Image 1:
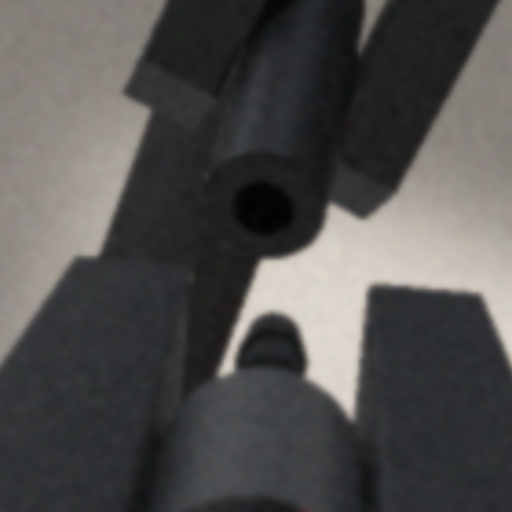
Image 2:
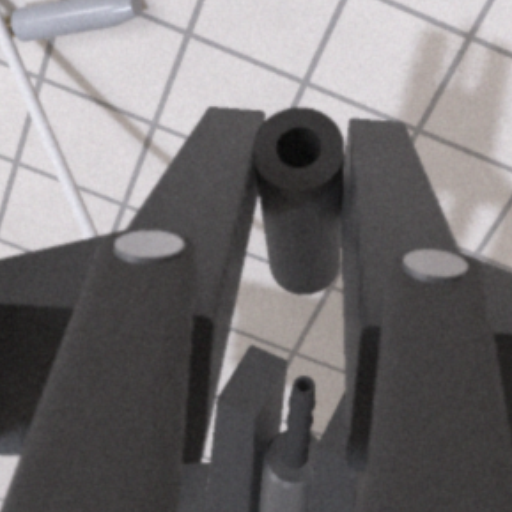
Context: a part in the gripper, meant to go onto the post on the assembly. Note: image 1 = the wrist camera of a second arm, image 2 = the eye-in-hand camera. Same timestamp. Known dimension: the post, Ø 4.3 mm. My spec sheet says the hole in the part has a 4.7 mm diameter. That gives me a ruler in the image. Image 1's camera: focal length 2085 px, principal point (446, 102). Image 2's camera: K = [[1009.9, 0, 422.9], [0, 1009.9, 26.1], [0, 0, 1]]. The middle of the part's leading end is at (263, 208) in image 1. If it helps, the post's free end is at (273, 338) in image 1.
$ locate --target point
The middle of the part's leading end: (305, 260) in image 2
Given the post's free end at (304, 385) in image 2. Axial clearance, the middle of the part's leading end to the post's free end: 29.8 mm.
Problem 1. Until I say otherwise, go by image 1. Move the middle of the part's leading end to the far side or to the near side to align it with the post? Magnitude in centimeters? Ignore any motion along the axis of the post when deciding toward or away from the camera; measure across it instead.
far side, 0.07 cm
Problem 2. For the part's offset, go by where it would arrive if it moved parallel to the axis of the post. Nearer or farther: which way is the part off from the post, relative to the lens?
Nearer
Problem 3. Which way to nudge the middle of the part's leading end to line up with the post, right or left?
right
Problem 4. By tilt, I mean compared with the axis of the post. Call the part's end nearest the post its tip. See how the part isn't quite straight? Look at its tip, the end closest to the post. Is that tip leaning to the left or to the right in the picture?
Left
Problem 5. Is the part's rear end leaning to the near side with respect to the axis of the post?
yes
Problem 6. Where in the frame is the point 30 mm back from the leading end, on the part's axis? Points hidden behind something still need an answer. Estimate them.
(307, 28)
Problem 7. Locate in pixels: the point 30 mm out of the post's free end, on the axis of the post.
(285, 219)
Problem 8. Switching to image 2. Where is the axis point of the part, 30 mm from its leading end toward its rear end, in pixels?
(299, 165)
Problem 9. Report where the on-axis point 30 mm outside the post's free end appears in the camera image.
(319, 260)
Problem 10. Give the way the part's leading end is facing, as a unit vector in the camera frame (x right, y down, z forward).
[-0.08, 0.53, 0.84]
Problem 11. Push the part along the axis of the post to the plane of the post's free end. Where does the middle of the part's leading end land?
(291, 385)
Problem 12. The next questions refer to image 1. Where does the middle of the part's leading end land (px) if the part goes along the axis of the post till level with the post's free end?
(246, 324)
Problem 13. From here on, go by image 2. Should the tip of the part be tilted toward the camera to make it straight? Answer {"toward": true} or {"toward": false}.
{"toward": true}
